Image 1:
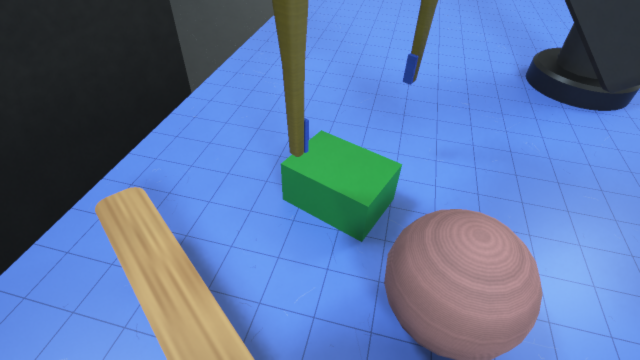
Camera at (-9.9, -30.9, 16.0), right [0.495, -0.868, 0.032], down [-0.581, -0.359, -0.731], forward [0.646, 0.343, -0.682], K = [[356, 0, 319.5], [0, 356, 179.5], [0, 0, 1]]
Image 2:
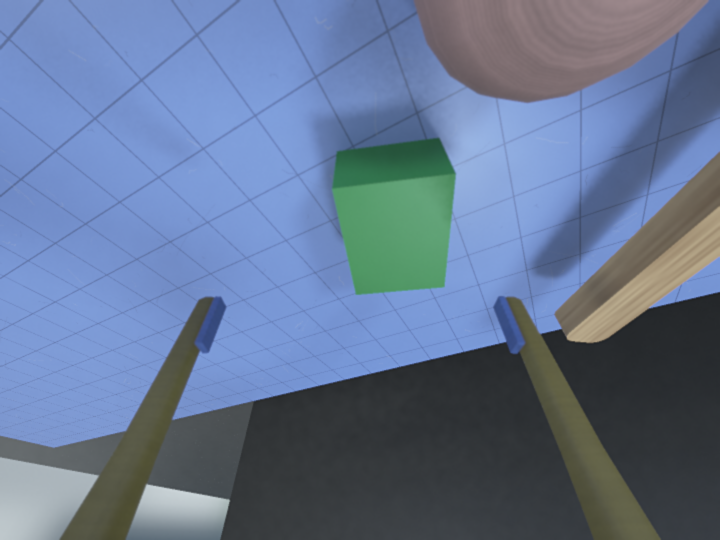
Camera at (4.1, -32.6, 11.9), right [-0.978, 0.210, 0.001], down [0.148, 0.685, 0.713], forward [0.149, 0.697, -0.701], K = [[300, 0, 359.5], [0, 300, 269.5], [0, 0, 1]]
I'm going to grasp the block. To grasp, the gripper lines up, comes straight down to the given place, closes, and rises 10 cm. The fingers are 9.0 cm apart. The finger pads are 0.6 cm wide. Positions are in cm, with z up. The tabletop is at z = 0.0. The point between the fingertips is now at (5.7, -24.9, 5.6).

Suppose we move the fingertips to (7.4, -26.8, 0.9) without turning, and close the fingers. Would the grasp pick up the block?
No.

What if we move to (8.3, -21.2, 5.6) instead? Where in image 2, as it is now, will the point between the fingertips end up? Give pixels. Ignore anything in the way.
(320, 361)

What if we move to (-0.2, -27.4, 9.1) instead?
(676, 325)
